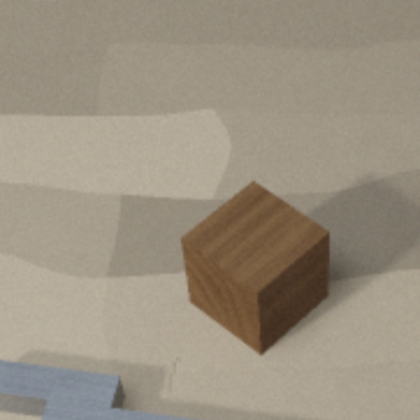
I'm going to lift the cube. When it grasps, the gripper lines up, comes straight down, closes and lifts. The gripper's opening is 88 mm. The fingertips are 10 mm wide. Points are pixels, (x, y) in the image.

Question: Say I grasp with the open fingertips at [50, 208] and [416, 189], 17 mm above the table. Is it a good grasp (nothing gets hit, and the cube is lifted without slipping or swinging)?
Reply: No
